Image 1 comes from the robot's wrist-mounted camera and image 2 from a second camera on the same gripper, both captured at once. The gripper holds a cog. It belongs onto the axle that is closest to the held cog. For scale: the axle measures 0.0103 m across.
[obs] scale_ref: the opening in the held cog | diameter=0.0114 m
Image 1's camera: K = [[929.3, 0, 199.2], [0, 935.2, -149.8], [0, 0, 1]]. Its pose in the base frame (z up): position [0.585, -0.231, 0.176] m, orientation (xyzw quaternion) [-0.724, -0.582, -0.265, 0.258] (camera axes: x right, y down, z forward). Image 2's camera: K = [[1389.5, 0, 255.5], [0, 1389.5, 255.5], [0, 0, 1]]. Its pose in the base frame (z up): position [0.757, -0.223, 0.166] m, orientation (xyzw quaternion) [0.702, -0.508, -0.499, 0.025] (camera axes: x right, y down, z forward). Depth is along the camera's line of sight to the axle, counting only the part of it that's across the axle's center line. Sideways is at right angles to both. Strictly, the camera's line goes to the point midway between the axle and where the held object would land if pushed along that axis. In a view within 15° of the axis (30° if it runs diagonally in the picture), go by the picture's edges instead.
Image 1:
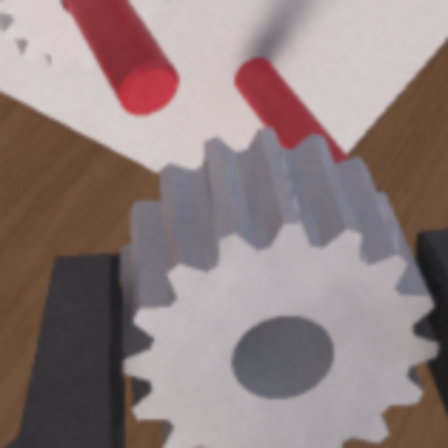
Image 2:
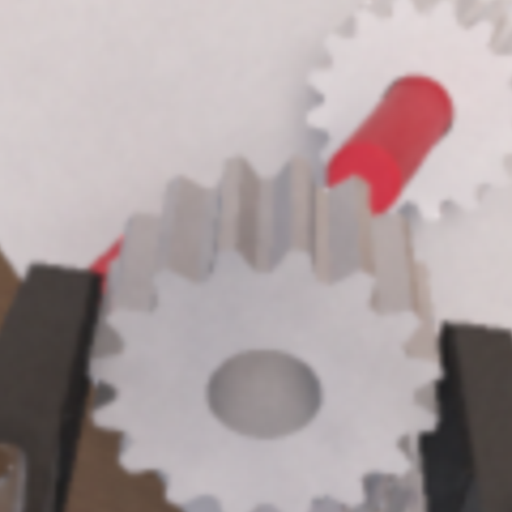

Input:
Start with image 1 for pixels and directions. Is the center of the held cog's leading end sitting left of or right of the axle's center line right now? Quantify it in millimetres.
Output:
right, 1 mm

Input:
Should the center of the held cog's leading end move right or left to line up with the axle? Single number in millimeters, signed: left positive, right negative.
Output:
1

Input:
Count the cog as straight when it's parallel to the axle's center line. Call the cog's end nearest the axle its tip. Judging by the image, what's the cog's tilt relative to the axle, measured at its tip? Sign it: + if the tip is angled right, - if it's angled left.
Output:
13.9°

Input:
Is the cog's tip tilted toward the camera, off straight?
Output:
No.

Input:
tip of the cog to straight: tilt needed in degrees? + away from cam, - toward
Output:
-14.5°
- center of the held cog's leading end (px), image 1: [258, 247]
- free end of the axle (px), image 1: [151, 92]
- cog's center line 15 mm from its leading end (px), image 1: [279, 341]
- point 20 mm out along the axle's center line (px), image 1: [203, 177]
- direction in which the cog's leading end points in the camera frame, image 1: [-0.09, -0.29, 0.95]
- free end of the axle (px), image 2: [361, 182]
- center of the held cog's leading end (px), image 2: [267, 293]
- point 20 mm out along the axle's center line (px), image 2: [317, 239]
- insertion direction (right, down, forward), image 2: [0.32, -0.38, 0.87]
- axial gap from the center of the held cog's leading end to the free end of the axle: 35 mm
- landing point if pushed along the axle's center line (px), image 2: [352, 185]
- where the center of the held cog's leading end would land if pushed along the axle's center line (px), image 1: [157, 86]

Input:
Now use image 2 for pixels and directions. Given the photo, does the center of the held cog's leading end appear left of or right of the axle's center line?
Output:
left
